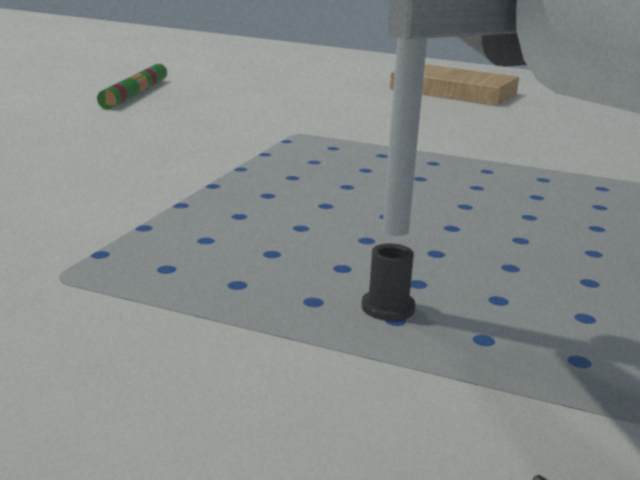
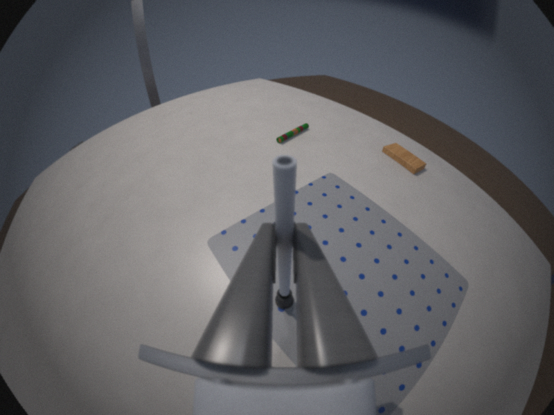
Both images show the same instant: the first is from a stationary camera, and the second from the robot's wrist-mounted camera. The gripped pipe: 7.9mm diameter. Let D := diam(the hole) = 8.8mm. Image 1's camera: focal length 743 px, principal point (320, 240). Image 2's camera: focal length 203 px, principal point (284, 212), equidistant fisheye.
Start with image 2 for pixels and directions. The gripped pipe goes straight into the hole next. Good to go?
Yes. It's lined up and straight, so push it straight in.
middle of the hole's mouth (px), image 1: (392, 251)
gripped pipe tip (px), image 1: (395, 230)
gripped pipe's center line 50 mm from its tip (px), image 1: (410, 59)
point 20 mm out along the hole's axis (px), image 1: (398, 188)
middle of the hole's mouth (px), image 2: (284, 293)
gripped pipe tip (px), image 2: (284, 291)
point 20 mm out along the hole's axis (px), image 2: (284, 285)
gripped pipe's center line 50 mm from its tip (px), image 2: (284, 262)
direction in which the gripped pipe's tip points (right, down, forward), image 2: [0.00, 0.67, 0.74]
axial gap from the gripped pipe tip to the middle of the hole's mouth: 7.0 mm
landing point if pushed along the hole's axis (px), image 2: (284, 294)
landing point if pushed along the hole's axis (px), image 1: (393, 252)
